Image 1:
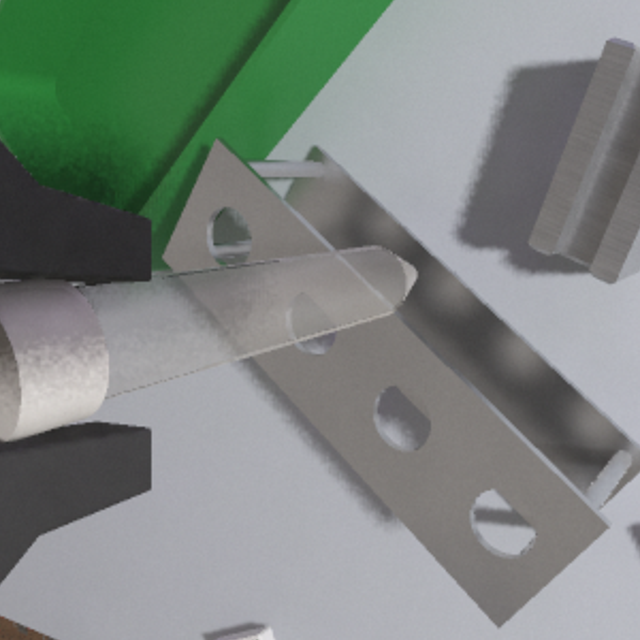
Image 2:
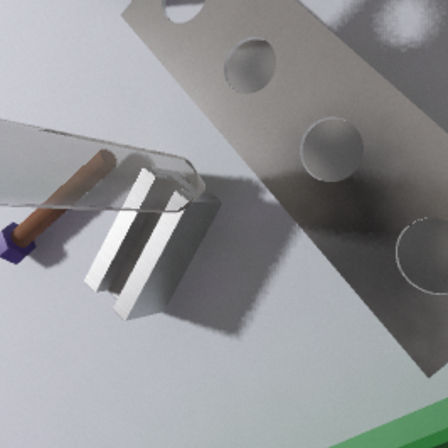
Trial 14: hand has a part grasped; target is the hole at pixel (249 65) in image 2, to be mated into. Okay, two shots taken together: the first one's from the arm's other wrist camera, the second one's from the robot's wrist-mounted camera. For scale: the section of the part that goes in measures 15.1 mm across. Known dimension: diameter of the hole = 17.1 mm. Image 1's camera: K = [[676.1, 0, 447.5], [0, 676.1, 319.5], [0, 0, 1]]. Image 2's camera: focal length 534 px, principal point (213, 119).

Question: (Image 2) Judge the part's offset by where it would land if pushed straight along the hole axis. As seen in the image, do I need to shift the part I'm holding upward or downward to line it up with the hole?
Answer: upward
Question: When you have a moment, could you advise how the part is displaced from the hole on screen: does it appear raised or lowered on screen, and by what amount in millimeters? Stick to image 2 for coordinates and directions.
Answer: Lowered, 37.8 mm
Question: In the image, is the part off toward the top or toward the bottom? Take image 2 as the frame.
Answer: Bottom
